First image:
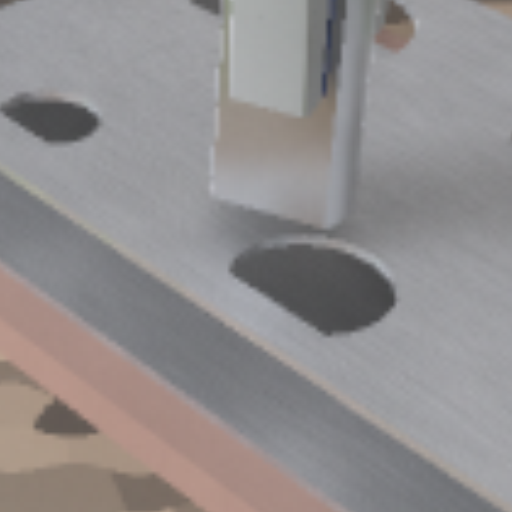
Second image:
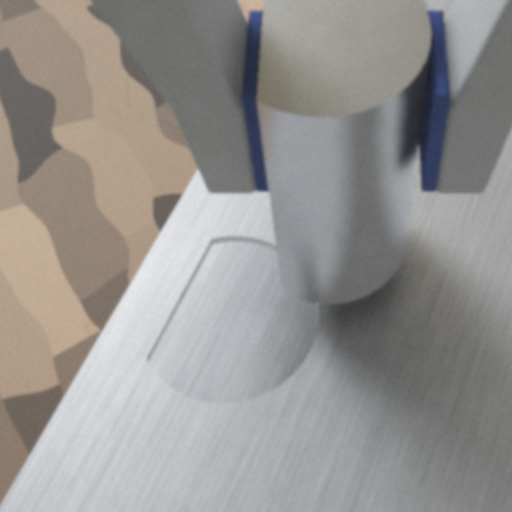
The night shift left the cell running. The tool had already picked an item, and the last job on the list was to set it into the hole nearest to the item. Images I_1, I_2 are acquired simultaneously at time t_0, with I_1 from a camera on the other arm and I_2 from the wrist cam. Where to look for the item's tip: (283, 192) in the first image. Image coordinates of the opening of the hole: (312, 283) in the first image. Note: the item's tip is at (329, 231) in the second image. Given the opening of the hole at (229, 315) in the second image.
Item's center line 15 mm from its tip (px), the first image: (289, 123)
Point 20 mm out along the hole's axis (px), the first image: (322, 188)
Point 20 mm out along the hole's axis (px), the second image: (216, 260)
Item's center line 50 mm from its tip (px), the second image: (323, 39)
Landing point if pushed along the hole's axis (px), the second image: (329, 247)
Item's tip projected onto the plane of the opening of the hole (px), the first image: (281, 217)

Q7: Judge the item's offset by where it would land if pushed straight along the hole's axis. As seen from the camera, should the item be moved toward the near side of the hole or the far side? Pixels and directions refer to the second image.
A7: near

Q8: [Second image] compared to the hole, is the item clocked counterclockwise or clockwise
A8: counterclockwise

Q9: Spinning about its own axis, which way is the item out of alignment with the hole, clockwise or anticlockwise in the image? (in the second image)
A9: It's out anticlockwise.

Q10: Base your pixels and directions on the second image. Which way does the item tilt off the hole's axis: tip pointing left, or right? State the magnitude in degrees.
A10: 0°

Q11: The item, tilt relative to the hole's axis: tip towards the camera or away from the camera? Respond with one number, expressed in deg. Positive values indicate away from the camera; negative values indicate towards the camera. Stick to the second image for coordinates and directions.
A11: 0

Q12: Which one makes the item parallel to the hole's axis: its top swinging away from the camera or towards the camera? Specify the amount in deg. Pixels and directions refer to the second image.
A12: 0°

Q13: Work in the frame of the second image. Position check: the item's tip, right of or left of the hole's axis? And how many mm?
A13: Right, 18.5 mm
